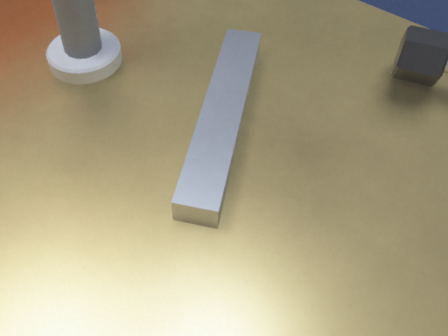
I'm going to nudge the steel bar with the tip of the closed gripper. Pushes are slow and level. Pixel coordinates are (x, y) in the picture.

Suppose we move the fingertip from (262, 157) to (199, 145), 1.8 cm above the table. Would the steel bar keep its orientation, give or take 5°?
No
